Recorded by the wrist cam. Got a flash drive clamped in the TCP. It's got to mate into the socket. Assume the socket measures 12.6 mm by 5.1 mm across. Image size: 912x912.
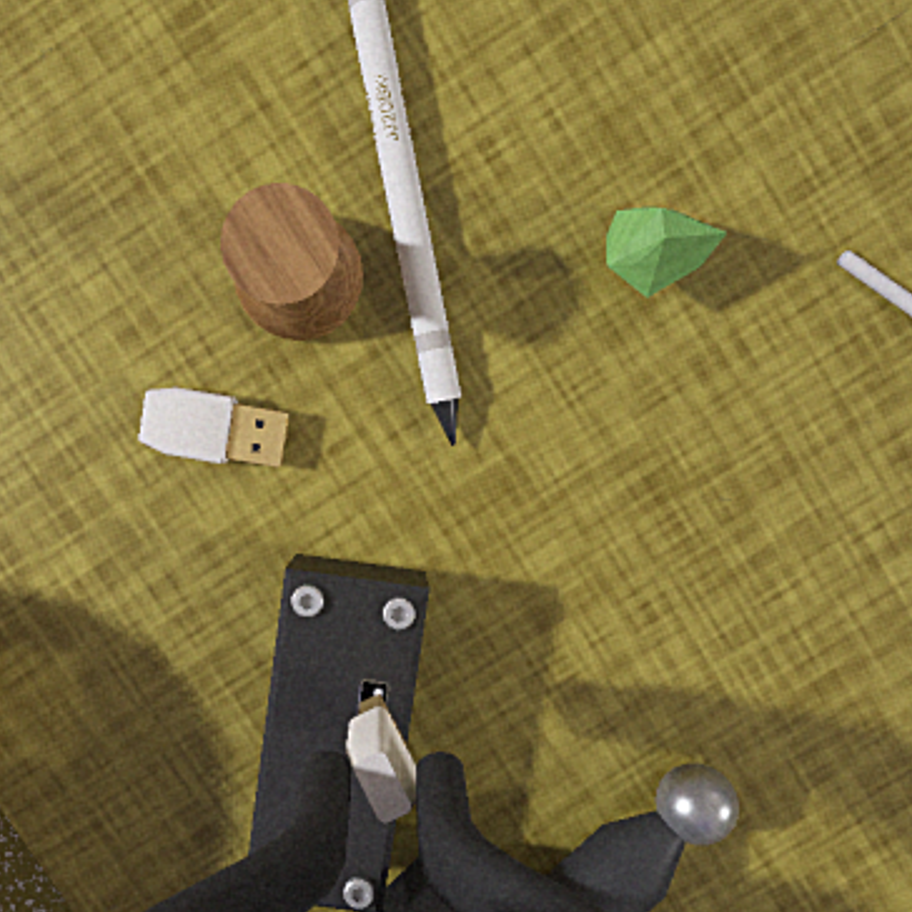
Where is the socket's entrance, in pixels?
[371, 712]
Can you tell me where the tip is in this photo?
[383, 724]
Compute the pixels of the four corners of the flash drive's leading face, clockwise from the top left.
[359, 702], [380, 692], [407, 746], [386, 756]
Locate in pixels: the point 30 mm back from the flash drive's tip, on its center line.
[382, 785]
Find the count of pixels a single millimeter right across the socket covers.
4.9
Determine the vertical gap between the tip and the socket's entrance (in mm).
6.3 mm
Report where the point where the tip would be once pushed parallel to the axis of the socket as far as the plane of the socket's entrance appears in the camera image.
[383, 714]
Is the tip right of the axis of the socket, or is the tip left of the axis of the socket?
right
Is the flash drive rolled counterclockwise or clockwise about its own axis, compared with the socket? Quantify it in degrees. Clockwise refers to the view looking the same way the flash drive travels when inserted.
counterclockwise, 34 deg
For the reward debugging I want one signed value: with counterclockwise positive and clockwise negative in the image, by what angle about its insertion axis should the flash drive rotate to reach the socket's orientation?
-34°
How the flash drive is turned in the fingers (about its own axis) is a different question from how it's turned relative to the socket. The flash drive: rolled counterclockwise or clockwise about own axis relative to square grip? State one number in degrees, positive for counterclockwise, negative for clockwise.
27
